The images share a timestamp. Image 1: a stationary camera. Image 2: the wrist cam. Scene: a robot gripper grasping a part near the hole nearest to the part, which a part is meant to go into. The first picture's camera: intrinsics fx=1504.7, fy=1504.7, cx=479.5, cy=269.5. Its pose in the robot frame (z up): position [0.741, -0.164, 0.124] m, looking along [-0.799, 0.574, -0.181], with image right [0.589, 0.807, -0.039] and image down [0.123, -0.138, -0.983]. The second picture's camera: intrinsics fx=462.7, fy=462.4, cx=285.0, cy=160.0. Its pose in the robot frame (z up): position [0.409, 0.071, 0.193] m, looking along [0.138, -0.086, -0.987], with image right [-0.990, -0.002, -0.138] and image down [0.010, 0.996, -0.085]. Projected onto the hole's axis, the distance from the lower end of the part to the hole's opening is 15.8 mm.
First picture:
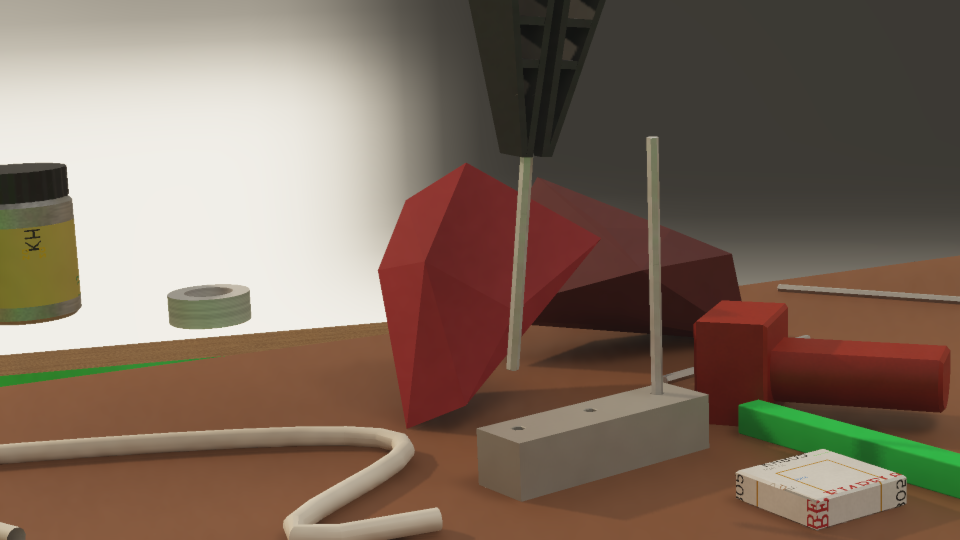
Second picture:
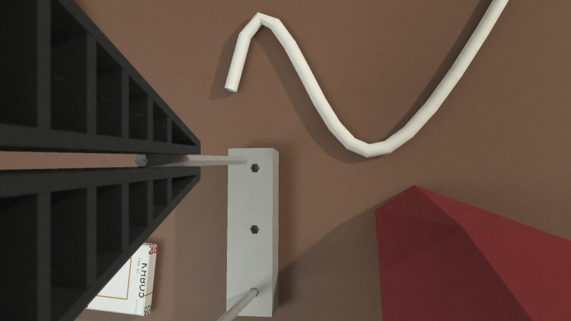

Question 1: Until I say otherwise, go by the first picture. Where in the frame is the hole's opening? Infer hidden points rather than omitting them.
x=518, y=428

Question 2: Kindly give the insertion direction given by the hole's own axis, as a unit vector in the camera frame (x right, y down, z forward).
[0.04, 0.98, 0.18]

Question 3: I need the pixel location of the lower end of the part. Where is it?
x=512, y=369

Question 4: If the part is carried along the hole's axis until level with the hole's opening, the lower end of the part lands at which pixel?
x=514, y=430

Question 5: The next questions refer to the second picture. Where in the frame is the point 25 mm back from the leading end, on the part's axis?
x=220, y=160

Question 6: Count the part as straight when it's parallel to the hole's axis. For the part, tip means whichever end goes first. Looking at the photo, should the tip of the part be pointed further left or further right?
It should be pointed further left.

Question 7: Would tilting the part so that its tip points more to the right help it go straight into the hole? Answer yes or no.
no

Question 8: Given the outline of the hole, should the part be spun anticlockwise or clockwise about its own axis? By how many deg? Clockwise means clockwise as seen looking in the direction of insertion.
Unclear from this view: probably between 25.0° clockwise and 5.0° anticlockwise. I'd look again from closer, or from another side.

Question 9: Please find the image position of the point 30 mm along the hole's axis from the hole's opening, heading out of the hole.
x=236, y=161

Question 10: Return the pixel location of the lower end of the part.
x=243, y=160

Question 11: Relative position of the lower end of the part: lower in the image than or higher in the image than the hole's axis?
higher

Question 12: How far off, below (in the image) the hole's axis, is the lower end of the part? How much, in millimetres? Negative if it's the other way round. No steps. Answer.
-2

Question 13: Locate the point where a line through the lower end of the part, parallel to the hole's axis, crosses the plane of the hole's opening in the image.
x=252, y=163

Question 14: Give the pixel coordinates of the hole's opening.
x=254, y=168

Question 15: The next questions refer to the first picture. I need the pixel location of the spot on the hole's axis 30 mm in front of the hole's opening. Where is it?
x=514, y=312

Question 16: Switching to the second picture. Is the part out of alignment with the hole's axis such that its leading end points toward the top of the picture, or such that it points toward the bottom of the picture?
up

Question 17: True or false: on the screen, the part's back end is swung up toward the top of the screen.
False
